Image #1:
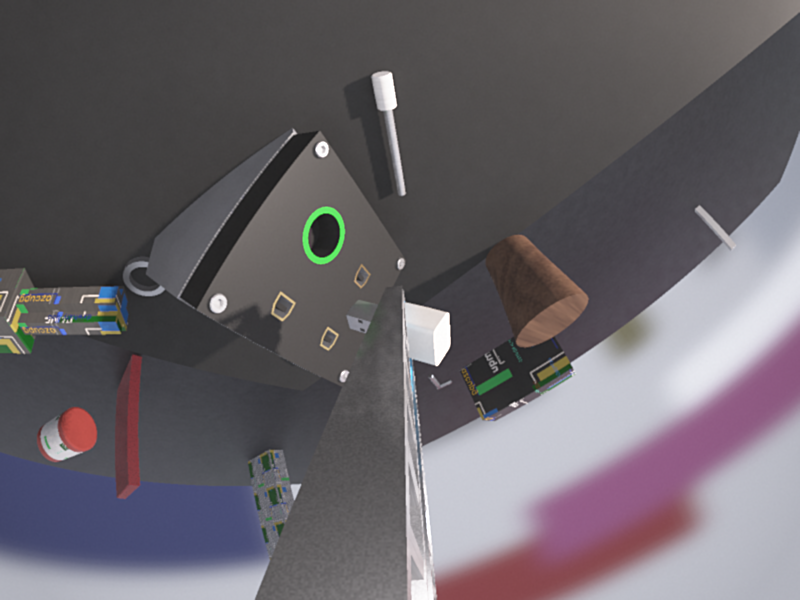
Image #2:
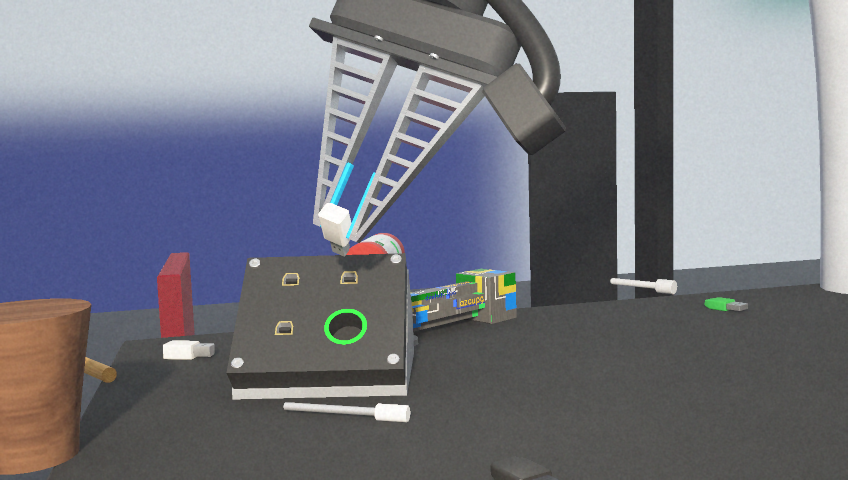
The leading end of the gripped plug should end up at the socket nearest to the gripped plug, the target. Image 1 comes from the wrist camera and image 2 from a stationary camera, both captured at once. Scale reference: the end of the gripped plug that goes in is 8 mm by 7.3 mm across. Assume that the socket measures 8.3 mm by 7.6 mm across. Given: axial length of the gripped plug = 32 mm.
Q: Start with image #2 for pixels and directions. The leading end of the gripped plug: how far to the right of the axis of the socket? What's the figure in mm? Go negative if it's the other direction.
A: -1.1

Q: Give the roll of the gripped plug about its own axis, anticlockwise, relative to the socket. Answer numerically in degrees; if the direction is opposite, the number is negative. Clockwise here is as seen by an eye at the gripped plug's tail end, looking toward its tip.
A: -29

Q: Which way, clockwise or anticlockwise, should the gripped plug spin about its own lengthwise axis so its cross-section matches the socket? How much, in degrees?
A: Anticlockwise, 29 deg

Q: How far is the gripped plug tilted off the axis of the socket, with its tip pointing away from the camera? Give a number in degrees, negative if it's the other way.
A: +3

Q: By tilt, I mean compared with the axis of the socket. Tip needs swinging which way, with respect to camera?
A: Toward the camera.

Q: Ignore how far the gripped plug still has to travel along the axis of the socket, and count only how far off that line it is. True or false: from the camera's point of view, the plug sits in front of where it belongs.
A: True
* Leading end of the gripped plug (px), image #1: (354, 315)
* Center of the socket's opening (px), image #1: (282, 307)
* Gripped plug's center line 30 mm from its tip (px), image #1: (435, 337)
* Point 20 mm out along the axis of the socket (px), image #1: (316, 321)
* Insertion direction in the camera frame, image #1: [-0.83, -0.24, 0.50]
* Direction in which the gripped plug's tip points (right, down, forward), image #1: [-0.86, -0.20, 0.47]
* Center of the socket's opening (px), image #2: (349, 277)
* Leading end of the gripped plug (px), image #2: (342, 249)
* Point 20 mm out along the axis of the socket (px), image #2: (345, 256)
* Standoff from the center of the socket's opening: 33.9 mm
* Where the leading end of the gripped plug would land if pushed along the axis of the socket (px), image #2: (349, 286)
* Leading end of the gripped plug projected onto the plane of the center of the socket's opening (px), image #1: (290, 292)

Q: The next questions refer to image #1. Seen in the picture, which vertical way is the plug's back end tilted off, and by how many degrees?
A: Up, 3°
